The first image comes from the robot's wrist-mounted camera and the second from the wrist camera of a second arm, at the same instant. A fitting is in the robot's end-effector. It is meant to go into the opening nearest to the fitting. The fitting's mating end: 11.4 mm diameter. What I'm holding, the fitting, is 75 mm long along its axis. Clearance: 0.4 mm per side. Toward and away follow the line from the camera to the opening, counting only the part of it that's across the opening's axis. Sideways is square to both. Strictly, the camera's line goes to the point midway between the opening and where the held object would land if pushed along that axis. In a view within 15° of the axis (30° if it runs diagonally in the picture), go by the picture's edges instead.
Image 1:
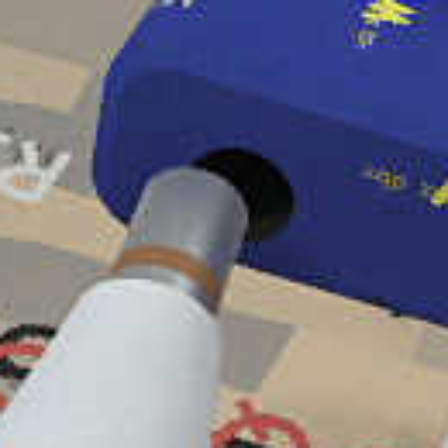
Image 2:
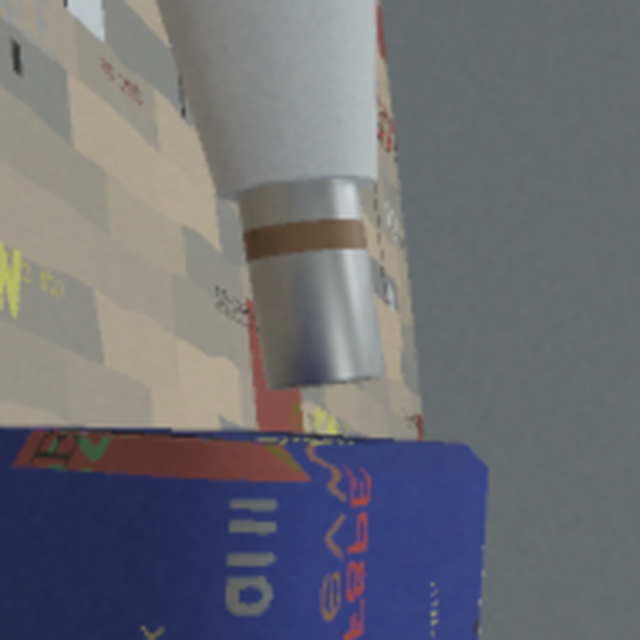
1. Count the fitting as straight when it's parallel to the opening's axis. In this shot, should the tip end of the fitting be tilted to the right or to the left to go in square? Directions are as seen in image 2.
It should be tilted to the left.
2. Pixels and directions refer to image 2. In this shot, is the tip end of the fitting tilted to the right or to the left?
It's tilted to the right.
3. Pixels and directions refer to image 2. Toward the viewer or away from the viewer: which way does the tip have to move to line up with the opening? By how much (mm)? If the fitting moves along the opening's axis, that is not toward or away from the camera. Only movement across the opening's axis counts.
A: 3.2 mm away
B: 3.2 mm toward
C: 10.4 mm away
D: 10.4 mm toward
B
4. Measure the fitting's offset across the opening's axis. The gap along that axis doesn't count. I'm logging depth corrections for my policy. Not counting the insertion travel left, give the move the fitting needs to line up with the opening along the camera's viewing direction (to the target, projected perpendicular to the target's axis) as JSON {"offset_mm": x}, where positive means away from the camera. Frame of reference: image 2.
{"offset_mm": -3.2}
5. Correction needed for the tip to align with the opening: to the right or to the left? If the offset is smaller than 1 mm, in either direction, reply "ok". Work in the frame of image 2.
left
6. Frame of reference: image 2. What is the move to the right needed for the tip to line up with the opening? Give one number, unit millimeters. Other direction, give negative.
-1.7
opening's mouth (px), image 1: [240, 196]
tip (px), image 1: [197, 205]
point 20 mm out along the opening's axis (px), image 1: [190, 295]
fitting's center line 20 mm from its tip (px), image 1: [146, 339]
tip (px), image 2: [327, 384]
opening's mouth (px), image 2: [306, 435]
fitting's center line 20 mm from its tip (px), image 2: [296, 178]
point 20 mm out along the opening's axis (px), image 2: [317, 225]
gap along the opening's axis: 5.1 mm
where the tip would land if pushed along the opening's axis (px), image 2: [324, 436]
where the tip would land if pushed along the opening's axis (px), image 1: [209, 182]
